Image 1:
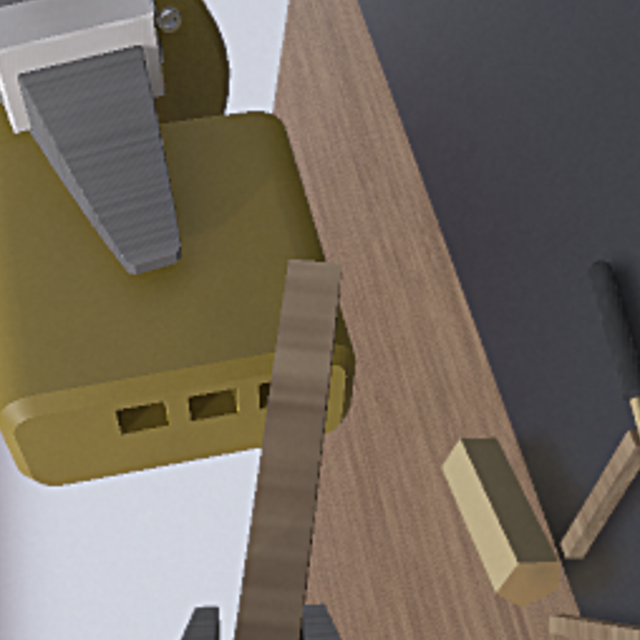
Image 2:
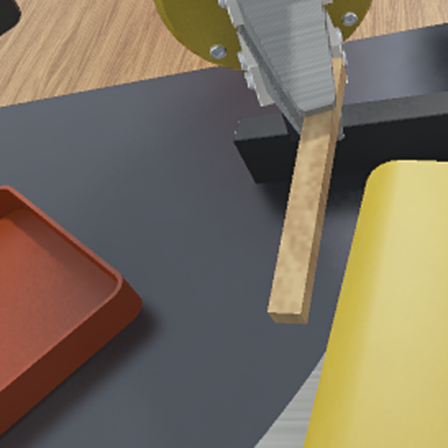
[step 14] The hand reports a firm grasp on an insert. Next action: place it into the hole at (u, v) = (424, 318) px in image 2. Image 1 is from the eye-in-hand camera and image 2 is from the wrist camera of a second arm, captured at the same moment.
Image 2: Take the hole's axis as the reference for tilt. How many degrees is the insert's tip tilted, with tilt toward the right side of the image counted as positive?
5°

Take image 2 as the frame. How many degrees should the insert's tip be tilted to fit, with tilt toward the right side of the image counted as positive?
-5°

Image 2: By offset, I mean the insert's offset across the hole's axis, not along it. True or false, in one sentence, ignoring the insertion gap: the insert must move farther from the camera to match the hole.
False, it must not move farther from the camera.

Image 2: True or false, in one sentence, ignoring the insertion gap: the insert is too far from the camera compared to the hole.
True, it is too far from the camera.

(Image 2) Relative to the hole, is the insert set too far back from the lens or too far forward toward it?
Too far back from the lens, 11.0 mm.

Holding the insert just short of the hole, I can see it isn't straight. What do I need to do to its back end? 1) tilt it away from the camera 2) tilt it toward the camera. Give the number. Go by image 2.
1

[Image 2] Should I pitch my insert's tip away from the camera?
No.

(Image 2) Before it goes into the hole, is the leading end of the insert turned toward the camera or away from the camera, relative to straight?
away

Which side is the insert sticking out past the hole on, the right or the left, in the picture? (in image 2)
left
